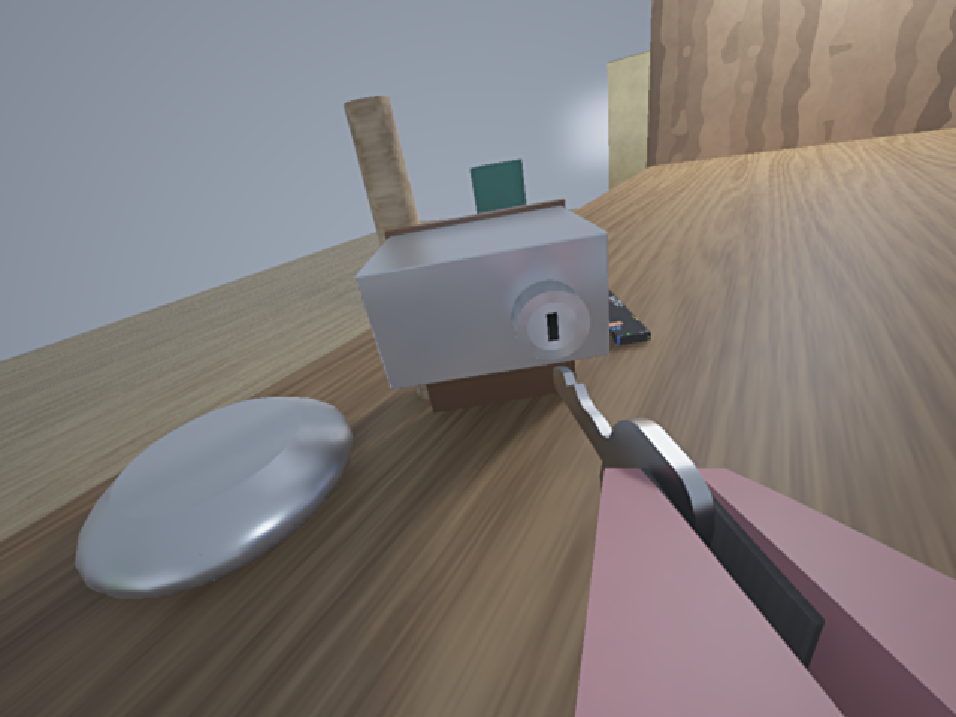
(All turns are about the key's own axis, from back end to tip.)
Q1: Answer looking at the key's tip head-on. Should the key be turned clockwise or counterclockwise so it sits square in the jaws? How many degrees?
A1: Clockwise, 2 degrees
